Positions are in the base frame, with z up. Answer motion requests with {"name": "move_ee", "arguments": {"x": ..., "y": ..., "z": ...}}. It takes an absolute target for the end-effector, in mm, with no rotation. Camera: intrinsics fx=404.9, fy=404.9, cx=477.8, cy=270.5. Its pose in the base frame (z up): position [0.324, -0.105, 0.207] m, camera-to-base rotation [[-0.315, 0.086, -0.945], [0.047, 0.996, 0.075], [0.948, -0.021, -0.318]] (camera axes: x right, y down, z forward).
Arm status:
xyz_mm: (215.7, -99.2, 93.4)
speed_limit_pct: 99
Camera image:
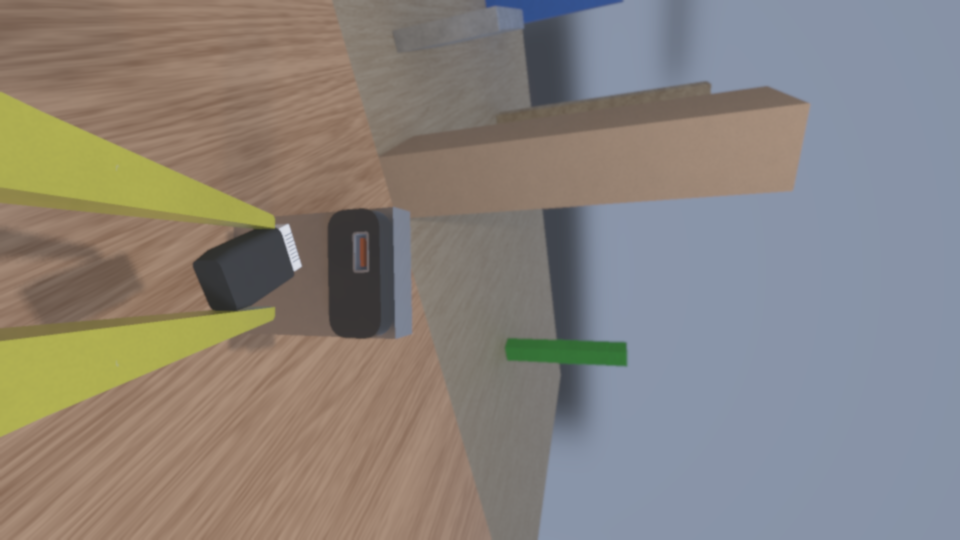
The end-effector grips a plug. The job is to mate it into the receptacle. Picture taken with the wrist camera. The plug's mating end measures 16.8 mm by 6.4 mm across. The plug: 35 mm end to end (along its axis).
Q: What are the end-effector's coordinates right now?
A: (215.7, -99.2, 93.4)
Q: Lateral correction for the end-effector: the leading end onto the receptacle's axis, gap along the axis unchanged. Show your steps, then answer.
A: Now at (215.7, -99.2, 93.4)
Move by (0.0, 0.5, 1.3)
x: 215.7 + 0.0 = 215.7
y: -99.2 + 0.5 = -98.7
z: 93.4 + 1.3 = 94.7
Answer: {"name": "move_ee", "arguments": {"x": 215.7, "y": -98.7, "z": 94.7}}
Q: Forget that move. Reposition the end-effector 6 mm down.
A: {"name": "move_ee", "arguments": {"x": 215.7, "y": -99.2, "z": 87.4}}
